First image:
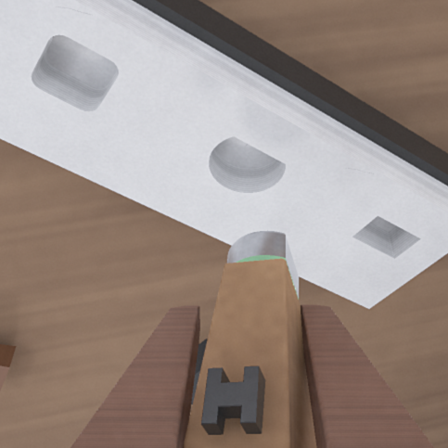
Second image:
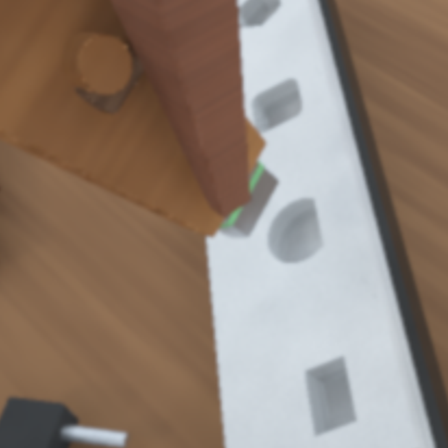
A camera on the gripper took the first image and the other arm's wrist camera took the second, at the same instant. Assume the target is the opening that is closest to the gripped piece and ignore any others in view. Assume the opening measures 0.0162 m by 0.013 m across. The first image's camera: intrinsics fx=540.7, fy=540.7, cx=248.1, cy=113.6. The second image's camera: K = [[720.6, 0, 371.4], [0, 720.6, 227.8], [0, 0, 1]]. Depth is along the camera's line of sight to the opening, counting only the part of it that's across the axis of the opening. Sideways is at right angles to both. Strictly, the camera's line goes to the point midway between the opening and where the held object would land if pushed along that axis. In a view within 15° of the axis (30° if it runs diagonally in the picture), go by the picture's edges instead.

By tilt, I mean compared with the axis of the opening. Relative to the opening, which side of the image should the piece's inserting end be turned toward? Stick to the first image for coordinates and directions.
Left
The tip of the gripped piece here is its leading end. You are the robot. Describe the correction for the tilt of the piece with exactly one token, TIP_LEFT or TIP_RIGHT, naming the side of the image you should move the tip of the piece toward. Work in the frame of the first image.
TIP_LEFT
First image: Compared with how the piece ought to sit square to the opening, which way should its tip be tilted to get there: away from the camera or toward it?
Away from the camera
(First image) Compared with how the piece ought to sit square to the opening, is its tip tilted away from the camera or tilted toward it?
Toward it
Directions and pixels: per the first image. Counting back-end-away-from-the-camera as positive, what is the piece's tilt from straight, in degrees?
3 degrees
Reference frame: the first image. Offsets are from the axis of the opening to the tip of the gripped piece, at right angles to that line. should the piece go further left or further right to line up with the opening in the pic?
further left
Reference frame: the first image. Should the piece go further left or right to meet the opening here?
left
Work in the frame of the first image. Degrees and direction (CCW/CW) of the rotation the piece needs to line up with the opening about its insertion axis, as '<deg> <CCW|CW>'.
43 CCW
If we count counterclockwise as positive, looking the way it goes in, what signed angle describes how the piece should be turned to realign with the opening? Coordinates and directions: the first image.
43°
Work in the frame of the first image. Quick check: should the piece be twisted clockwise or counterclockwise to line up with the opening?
counterclockwise
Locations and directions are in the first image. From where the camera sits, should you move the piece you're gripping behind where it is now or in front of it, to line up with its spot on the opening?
In front
